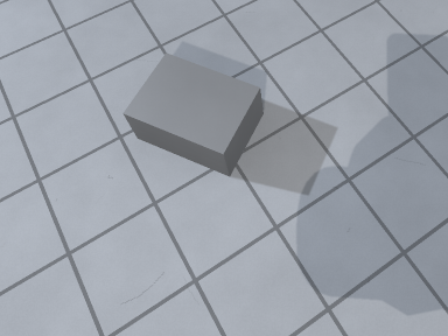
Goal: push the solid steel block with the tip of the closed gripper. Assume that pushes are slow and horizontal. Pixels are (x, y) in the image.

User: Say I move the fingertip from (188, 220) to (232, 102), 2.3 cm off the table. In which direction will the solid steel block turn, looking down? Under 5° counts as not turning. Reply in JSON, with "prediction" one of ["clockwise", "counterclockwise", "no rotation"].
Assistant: {"prediction": "counterclockwise"}
